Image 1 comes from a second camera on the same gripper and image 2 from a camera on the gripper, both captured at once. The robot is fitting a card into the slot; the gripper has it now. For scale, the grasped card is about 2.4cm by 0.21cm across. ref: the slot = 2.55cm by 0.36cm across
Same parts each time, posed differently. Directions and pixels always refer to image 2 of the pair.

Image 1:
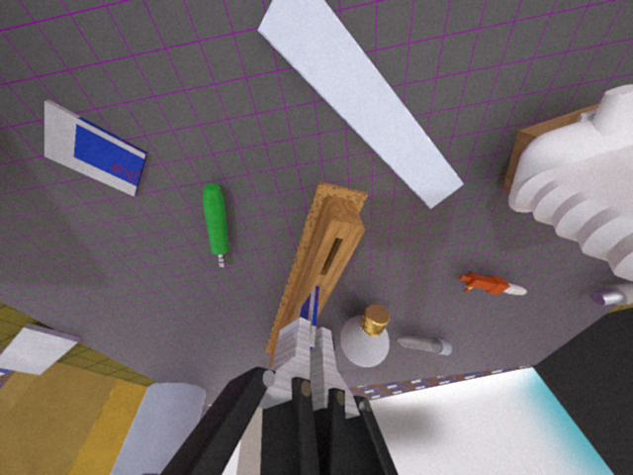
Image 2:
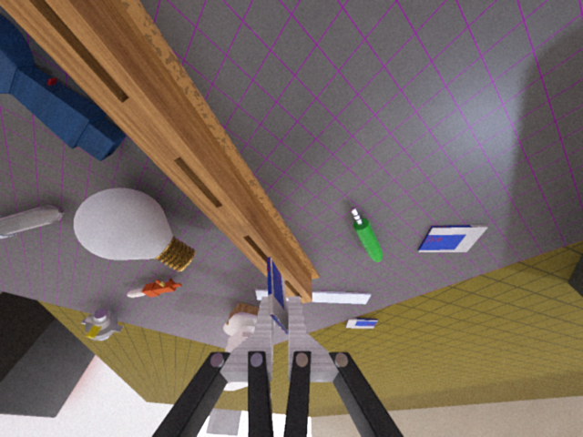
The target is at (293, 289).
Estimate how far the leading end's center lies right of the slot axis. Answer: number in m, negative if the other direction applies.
-0.0116
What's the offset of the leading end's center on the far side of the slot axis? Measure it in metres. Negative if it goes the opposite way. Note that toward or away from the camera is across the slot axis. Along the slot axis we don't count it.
-0.0281
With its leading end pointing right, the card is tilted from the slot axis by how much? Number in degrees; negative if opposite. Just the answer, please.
-8
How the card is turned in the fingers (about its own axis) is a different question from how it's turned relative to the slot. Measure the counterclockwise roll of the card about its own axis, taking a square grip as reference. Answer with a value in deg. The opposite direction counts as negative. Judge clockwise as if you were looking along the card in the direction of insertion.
+19
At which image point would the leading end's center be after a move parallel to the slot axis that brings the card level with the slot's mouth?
(276, 265)
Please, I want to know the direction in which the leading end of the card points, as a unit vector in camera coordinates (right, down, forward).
[-0.10, -0.63, 0.77]

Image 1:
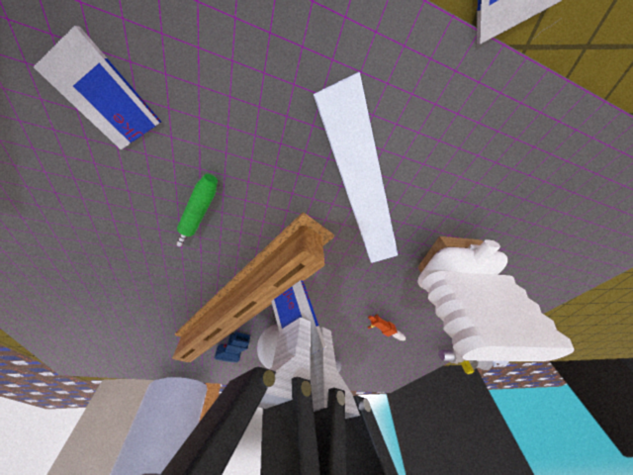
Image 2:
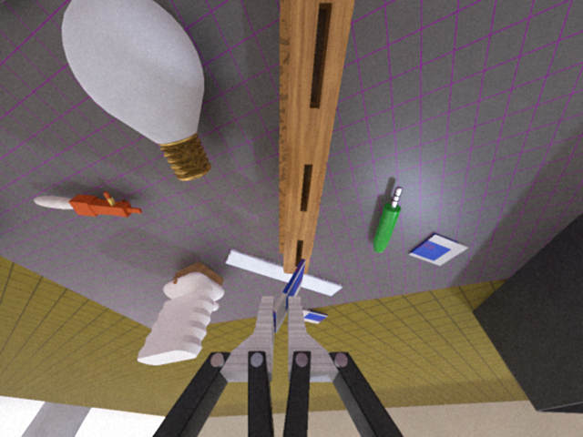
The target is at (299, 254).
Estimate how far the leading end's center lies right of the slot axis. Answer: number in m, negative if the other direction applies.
+0.0017
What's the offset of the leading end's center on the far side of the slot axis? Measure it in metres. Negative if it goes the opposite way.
+0.0017
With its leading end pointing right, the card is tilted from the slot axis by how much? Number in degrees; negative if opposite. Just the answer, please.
+25
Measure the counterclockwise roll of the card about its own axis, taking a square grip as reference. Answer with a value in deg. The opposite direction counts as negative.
-2
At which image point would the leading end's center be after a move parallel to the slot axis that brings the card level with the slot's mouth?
(301, 256)
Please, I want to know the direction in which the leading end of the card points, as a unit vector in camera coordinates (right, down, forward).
[0.45, -0.57, 0.68]

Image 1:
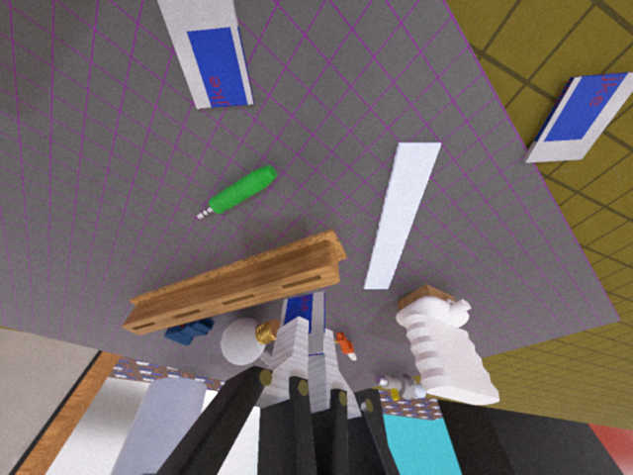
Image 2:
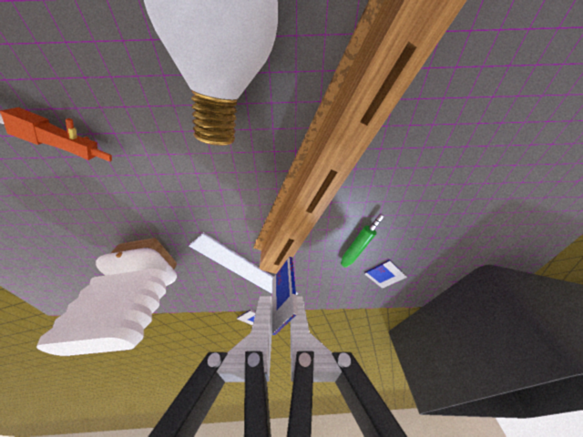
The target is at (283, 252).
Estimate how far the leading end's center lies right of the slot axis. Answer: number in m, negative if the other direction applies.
-0.0011
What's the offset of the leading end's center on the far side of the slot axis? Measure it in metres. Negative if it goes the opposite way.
+0.0024
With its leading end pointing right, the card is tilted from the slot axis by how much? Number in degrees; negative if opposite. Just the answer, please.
-2
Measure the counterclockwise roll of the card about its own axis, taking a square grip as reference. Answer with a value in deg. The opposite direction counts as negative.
-26
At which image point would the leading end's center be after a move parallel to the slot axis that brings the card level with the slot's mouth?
(281, 255)
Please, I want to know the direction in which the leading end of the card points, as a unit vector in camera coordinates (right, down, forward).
[-0.05, -0.64, 0.76]
